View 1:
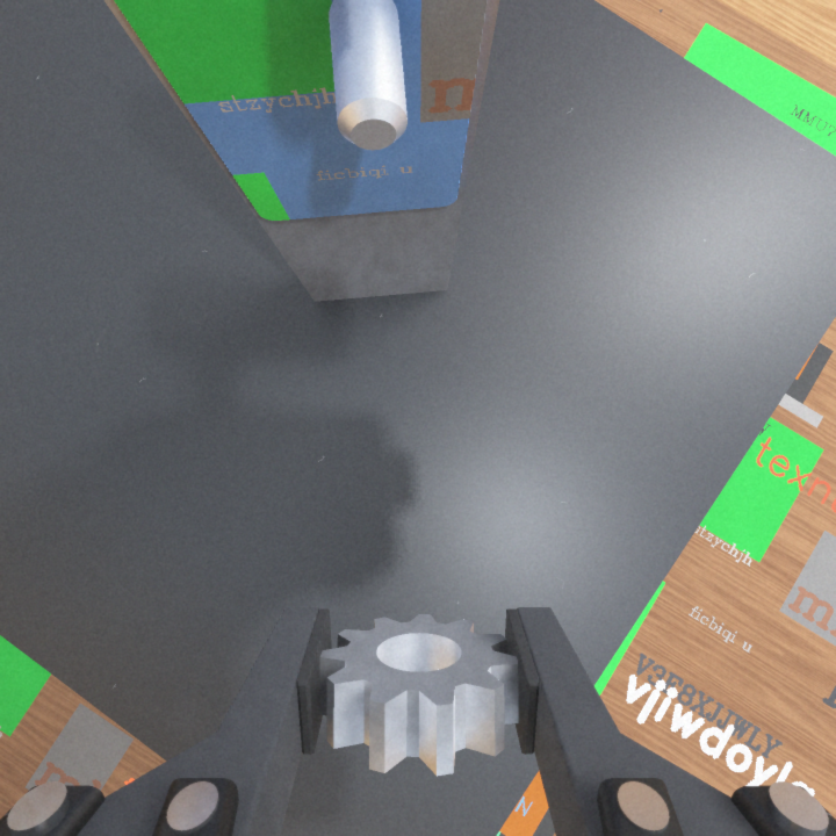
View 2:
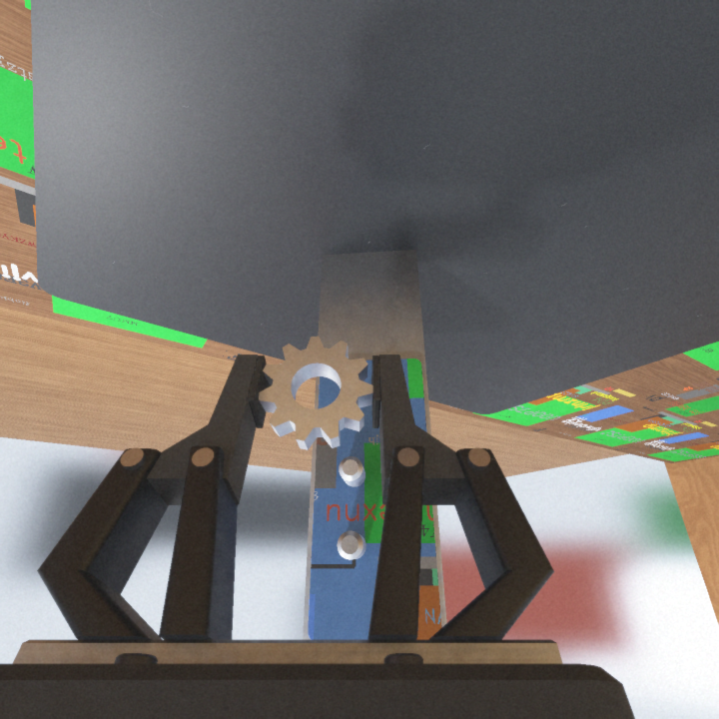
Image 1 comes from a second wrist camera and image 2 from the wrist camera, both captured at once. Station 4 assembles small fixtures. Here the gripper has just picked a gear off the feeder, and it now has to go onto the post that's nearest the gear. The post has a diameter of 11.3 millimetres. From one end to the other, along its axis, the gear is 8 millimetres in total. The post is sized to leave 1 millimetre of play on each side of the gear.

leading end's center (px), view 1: (419, 650)
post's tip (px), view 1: (373, 135)
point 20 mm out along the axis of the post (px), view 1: (383, 255)
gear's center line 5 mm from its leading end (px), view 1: (419, 683)
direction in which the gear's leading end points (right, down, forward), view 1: [0.00, -1.00, 0.04]
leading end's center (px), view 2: (318, 397)
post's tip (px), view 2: (350, 467)
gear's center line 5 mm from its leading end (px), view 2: (317, 390)
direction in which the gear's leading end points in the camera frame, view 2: [0.00, 0.46, 0.89]
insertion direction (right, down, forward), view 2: [0.09, 0.44, 0.89]
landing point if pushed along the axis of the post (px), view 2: (349, 460)
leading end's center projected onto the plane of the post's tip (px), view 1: (376, 148)
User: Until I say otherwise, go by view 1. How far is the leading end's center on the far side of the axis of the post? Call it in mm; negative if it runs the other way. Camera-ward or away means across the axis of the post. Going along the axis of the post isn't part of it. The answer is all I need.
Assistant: 3.4
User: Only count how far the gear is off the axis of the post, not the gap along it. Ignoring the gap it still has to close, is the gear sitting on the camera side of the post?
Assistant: No
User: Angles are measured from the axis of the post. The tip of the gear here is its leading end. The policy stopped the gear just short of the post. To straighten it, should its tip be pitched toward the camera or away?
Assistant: Its tip should be pitched away from the camera.
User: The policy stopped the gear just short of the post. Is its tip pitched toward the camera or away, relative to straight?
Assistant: Its tip is pitched toward the camera.
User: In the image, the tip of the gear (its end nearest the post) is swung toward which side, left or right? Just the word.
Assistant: right
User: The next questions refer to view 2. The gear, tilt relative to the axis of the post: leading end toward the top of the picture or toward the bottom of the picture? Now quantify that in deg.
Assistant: down, 1°
